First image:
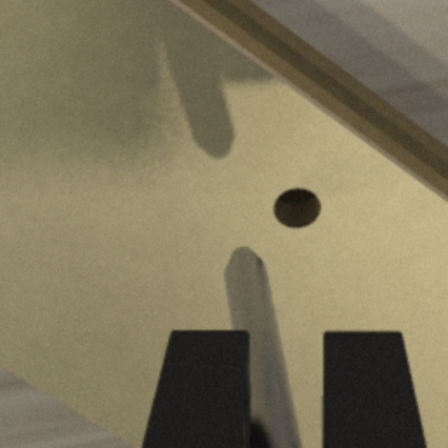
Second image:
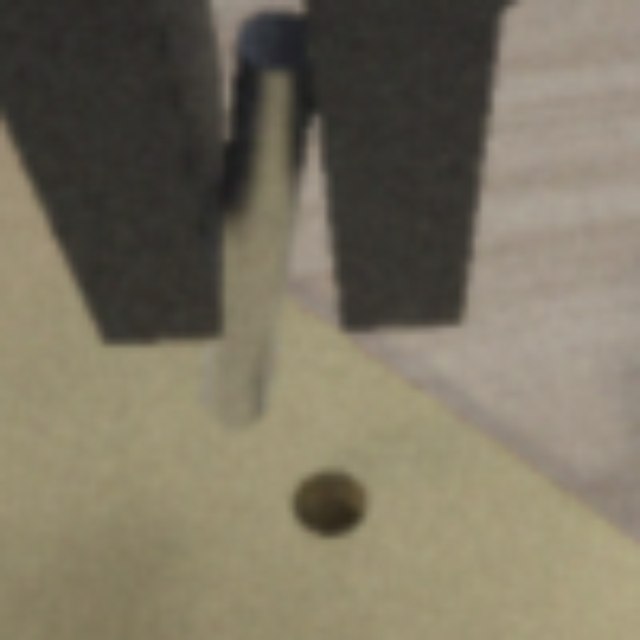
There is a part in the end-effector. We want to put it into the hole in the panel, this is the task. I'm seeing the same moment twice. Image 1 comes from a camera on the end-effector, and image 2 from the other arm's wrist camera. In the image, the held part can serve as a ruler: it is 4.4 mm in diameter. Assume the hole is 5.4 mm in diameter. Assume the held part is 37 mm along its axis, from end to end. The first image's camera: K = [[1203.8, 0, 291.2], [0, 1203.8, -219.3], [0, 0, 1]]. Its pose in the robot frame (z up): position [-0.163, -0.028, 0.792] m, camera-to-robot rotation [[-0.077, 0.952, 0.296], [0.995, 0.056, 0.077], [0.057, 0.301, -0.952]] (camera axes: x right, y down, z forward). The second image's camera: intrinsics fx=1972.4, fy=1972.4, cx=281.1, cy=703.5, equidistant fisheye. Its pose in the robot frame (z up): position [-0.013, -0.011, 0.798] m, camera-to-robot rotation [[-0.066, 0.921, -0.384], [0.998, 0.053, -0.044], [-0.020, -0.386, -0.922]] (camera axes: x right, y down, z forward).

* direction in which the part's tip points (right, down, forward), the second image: [-0.08, 0.38, 0.92]
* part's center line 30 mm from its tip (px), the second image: [269, 126]
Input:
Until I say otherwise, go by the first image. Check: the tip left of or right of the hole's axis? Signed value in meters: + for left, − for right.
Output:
+0.0062
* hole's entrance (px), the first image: [297, 208]
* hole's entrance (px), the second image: [330, 503]
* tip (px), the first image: [242, 256]
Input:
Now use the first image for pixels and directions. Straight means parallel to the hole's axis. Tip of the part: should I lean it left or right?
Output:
Right.
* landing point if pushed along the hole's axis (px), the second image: [239, 486]
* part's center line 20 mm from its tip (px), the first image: [269, 408]
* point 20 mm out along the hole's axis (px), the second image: [331, 345]
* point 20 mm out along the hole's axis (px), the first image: [309, 341]
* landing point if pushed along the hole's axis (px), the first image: [240, 199]
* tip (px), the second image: [234, 417]
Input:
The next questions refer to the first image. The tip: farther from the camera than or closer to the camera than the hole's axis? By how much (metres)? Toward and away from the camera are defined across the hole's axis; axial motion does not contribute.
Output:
closer, 0.0017 m
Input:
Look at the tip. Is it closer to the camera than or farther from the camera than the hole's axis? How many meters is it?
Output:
closer, 0.0017 m
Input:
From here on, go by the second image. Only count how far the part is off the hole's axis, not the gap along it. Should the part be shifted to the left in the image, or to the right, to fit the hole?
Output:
It should be shifted to the right.
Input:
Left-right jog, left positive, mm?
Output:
-6.2 mm
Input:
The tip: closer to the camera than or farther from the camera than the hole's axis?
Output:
farther
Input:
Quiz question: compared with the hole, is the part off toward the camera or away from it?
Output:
Away from it
